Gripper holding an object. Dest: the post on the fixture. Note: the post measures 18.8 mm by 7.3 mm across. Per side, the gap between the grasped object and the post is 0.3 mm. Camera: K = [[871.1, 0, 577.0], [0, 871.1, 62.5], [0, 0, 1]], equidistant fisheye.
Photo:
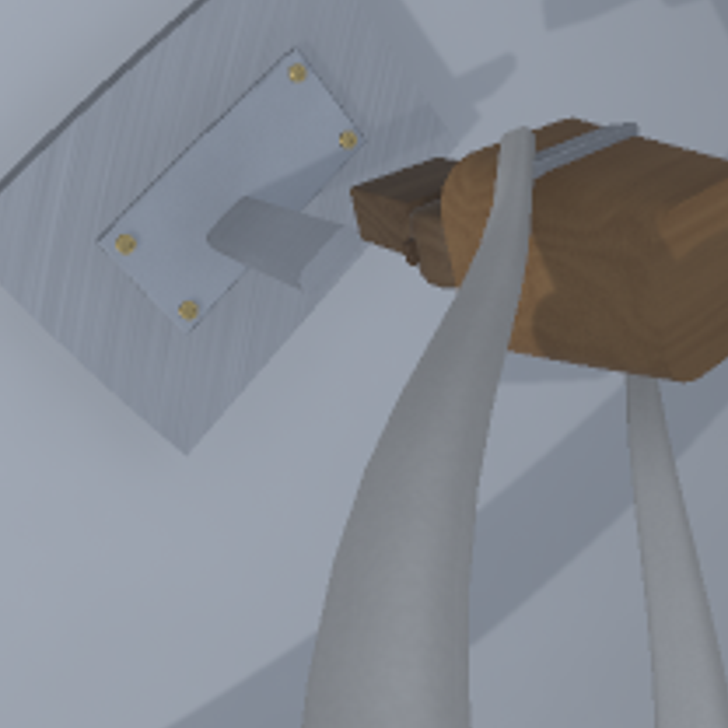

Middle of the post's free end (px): (330, 260)
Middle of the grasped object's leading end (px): (400, 197)
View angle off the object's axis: 33 degrees
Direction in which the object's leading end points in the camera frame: [-0.68, -0.01, 0.73]
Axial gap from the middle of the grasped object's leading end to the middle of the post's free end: 15.5 mm
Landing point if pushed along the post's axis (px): (364, 190)
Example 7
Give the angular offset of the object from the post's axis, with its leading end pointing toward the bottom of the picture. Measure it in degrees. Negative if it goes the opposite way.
-2
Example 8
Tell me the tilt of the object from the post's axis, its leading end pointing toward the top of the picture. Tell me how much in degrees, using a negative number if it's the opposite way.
2
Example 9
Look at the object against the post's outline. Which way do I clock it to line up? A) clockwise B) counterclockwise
B
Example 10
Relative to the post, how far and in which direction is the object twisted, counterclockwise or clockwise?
It's twisted 27° clockwise.
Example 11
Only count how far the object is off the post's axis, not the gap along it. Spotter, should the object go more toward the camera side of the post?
Yes
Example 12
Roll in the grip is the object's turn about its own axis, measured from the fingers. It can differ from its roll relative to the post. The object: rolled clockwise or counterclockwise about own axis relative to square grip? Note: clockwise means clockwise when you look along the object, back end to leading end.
Clockwise
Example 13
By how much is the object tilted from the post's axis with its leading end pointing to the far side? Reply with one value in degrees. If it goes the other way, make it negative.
1
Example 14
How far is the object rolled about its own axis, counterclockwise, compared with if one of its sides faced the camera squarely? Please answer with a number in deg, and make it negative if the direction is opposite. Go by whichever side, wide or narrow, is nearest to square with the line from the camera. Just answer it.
30
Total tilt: 2 degrees
